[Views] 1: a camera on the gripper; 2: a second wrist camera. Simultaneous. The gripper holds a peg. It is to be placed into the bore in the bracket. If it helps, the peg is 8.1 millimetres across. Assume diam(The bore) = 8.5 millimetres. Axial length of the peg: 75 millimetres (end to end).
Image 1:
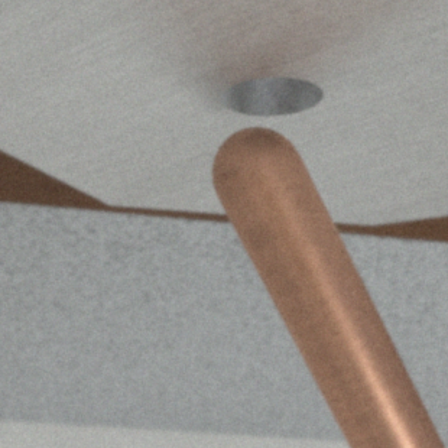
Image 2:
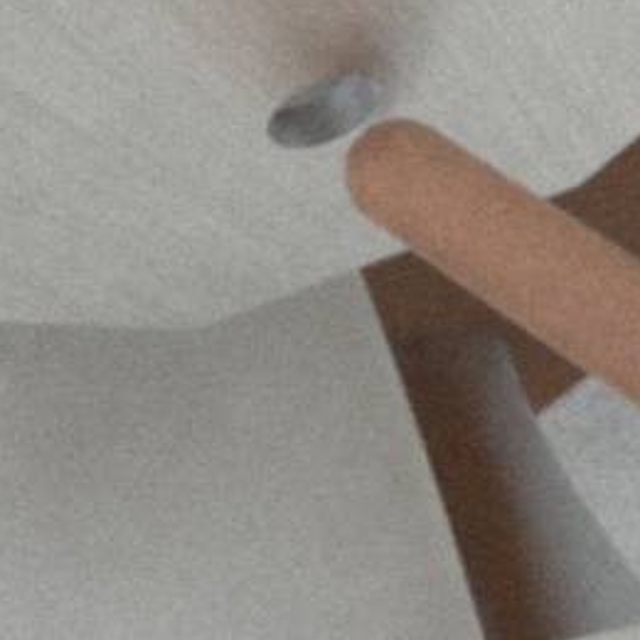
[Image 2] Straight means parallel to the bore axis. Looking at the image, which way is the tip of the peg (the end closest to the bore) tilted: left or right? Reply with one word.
left
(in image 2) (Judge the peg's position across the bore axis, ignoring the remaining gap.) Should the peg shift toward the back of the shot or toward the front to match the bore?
Toward the front
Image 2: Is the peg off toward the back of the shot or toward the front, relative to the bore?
Toward the back
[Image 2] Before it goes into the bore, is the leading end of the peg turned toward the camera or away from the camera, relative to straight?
away
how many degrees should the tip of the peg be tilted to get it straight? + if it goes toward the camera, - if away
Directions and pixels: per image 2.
+15°
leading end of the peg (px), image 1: (236,132)
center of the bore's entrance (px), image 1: (272,97)
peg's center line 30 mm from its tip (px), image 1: (390,434)
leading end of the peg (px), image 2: (364,149)
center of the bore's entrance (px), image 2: (324,112)
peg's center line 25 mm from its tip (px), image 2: (615,317)
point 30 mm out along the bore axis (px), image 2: (509,478)
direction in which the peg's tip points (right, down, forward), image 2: [-0.77, -0.49, 0.42]
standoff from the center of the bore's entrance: 1.6 mm
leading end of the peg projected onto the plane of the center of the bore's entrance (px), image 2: (355,132)
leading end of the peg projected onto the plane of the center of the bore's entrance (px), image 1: (234,114)
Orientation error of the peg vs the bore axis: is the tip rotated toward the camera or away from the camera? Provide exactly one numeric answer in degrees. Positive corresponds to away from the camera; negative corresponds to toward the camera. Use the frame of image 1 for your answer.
-14
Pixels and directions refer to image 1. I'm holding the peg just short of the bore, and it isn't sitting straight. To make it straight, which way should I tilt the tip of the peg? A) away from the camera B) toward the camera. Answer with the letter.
A
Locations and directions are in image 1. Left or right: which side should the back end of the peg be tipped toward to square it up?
Left
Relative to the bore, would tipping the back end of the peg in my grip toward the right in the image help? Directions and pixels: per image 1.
No
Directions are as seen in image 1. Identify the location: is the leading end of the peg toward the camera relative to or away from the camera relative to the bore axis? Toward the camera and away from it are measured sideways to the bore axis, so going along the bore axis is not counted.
away
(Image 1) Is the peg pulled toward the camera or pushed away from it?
pushed
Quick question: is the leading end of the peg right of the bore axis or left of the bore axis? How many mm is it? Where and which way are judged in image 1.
left, 3.3 mm
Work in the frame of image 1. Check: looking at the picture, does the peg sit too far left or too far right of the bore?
Too far left
